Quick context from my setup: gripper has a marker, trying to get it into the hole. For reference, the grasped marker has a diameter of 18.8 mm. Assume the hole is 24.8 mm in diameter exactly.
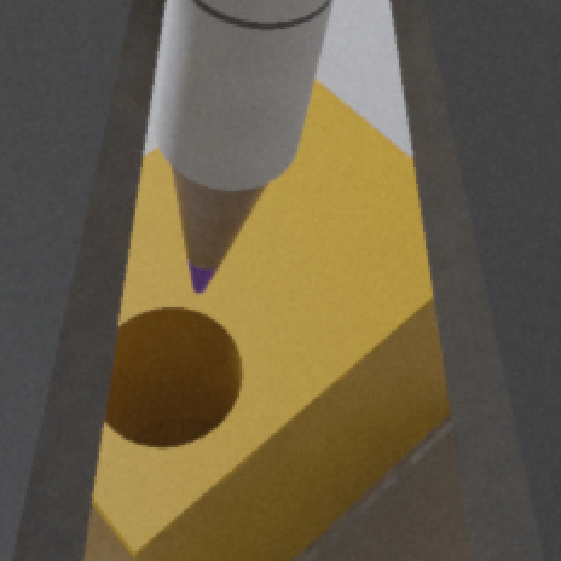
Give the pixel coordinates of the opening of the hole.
x=167, y=374
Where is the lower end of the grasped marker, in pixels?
x=199, y=288
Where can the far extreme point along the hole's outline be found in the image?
x=162, y=307
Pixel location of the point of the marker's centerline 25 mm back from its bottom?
x=218, y=181
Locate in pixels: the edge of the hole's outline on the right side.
x=242, y=365
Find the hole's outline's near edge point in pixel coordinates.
x=172, y=447
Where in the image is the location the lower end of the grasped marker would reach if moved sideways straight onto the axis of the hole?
x=155, y=258
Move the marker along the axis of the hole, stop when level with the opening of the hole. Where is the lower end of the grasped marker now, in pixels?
x=206, y=403
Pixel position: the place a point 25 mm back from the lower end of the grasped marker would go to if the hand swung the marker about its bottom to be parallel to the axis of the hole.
x=192, y=179
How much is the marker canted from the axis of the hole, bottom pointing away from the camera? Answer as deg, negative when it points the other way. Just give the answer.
+1
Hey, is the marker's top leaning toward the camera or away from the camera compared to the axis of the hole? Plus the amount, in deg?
1 degree toward
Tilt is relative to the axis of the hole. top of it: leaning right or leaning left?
right
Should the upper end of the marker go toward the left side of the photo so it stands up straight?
Yes
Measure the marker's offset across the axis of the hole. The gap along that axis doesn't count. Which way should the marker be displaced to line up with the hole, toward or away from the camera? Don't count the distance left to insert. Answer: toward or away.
away
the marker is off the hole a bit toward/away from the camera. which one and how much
toward, 5.9 mm
